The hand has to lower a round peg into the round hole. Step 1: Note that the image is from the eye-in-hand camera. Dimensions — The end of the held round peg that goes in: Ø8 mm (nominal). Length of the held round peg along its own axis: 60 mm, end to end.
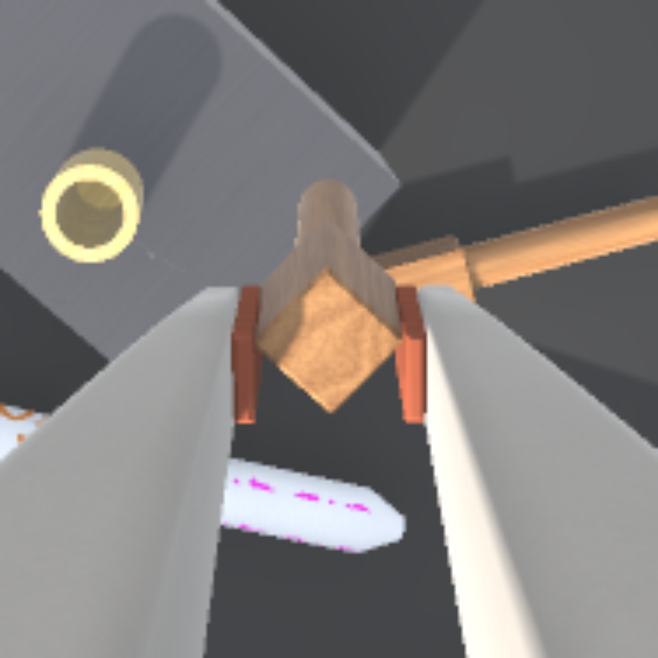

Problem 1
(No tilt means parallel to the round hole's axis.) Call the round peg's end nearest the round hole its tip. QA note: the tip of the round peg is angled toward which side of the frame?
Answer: Right

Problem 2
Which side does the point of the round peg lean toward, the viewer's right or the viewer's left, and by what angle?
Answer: The viewer's right, 4.8°

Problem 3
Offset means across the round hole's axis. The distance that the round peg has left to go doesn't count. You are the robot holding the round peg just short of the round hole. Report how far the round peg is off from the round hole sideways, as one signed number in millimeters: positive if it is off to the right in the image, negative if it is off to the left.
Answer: +35 mm

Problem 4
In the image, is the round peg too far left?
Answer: No

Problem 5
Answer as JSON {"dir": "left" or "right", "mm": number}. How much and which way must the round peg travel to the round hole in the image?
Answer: {"dir": "left", "mm": 35}
